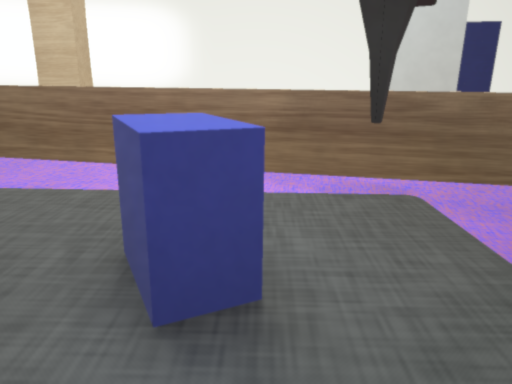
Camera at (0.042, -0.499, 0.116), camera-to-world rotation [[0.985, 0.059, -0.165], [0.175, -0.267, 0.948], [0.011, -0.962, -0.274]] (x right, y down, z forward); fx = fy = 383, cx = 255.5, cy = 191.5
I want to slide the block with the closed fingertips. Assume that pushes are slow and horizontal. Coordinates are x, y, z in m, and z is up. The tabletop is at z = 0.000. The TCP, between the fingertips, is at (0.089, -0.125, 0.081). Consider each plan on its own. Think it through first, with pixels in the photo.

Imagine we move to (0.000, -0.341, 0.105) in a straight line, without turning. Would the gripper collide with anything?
Path of the gripper's tip: (376, 123) to (223, 107)
Height above the table: 0.081 m to 0.105 m
Nothing is in the way.
Answer: No.

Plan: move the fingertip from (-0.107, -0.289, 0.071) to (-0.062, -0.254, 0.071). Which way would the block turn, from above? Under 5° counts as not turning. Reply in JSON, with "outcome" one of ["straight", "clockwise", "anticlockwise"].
Center of mass: (181, 200)
Path: (76, 156) to (168, 150)
Looking along the push, its line passes 0.043 m left of the center of mass.
Pushing on the left turns it clockwise.
Answer: {"outcome": "clockwise"}

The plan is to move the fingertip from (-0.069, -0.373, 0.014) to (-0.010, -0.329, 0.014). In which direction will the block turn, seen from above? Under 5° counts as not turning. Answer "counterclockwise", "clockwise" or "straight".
Center of mass: (181, 200)
Path: (52, 324) to (213, 287)
Looking along the push, its line passes 0.048 m right of the center of mass.
Pushing on the right turns it counterclockwise.
Answer: counterclockwise

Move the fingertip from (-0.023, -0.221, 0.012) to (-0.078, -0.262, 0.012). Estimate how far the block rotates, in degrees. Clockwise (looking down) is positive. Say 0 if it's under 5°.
Center of mass: (181, 200)
Path: (235, 218) to (146, 232)
Looking along the push, its line passes 0.047 m right of the center of mass.
Pushing on the right turns it counterclockwise.
Answer: -40

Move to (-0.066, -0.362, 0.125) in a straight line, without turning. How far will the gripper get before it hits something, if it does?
Path of the gripper's tip: (376, 123) to (40, 54)
Height above the table: 0.081 m to 0.125 m
Nothing is in the way.
Answer: All the way

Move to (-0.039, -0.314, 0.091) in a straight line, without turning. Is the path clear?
Path of the gripper's tip: (376, 123) to (162, 131)
Height above the table: 0.081 m to 0.091 m
After 0.177 m, a finger hits the block at (226, 118).
Answer: No.

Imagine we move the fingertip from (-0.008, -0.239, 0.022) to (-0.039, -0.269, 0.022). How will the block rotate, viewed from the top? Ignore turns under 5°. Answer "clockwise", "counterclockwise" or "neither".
Center of mass: (181, 200)
Path: (249, 215) to (195, 227)
Looking along the push, its line passes 0.016 m right of the center of mass.
Pushing on the right turns it counterclockwise.
Answer: counterclockwise

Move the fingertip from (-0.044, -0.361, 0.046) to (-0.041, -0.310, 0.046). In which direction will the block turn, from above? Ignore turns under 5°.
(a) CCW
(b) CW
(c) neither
Center of mass: (181, 200)
Path: (114, 249) to (167, 212)
The line of the push goes through the center of mass.
The fingertip meets that side 50° from head-on, so it slides along it, and the force ends up right of the center of mass.
That turns it counterclockwise.
Answer: a
